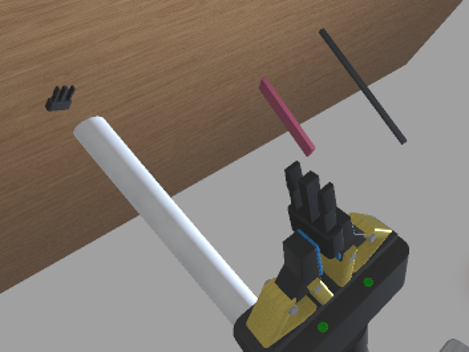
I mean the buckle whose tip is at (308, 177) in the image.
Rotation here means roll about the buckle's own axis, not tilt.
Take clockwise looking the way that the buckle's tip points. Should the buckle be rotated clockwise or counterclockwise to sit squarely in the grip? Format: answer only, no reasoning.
Counterclockwise
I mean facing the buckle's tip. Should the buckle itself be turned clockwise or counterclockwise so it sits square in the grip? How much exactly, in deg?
3 degrees clockwise
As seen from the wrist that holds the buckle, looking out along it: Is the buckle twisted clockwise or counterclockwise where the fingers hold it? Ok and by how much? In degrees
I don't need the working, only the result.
3 degrees clockwise
